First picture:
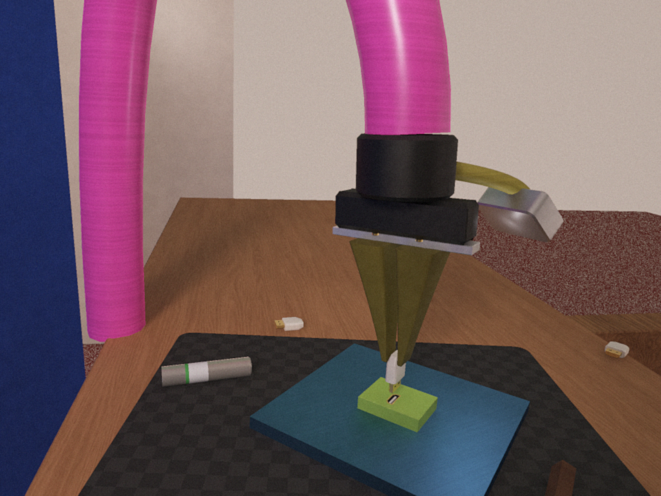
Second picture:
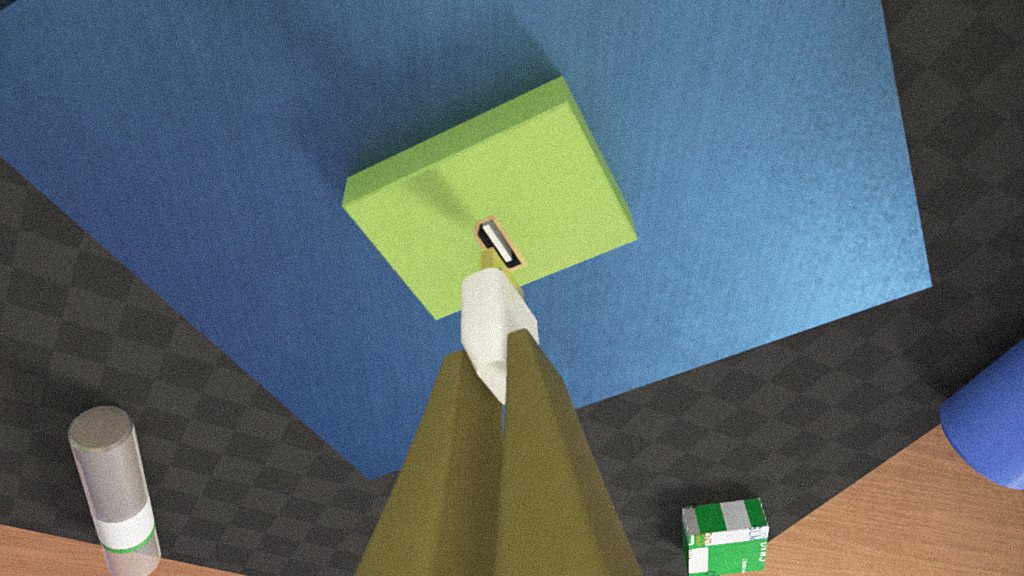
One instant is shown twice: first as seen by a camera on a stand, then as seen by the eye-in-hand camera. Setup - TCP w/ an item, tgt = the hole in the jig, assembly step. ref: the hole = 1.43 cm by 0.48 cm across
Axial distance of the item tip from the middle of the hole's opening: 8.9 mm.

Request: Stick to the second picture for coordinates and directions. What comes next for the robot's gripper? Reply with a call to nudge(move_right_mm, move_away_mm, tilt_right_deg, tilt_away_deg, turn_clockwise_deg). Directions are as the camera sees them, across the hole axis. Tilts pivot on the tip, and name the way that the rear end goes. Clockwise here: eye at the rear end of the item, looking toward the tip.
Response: nudge(0.0, 0.1, 0, 0, 0)
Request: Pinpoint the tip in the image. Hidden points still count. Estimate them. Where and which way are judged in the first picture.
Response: (393, 388)
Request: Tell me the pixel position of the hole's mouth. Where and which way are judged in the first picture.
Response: (392, 398)
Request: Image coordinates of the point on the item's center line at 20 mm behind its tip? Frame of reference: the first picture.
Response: (396, 365)
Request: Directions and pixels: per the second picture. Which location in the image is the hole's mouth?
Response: (497, 246)
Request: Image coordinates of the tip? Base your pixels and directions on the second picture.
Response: (498, 272)
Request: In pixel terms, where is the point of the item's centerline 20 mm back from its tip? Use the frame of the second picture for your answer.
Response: (501, 342)
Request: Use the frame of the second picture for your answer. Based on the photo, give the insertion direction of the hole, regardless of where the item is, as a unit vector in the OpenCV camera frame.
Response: [-0.04, -0.67, 0.74]
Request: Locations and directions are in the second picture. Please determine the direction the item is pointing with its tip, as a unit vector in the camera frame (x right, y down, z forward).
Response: [-0.04, -0.68, 0.74]
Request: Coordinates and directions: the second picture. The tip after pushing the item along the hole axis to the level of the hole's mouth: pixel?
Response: (497, 245)
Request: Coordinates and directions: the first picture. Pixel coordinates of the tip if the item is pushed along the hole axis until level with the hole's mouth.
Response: (392, 398)
